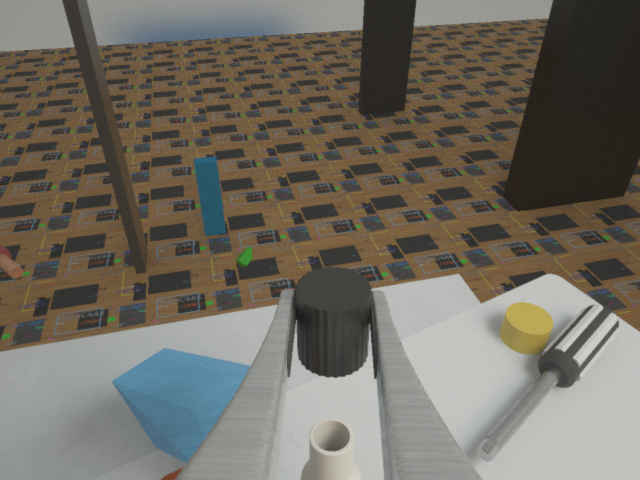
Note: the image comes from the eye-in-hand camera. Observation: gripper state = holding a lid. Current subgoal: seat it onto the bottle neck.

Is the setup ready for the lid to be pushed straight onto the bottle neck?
Yes. It's lined up and straight, so slide it straight on.
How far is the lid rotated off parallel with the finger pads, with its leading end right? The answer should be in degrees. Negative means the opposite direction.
0
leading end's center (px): (332, 352)
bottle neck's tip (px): (331, 435)
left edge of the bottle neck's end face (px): (309, 435)
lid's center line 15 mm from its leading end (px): (333, 315)
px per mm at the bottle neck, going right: 2.7
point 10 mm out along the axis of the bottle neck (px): (331, 416)
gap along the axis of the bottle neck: 41 mm
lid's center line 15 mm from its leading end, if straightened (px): (333, 315)
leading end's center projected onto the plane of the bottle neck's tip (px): (331, 436)
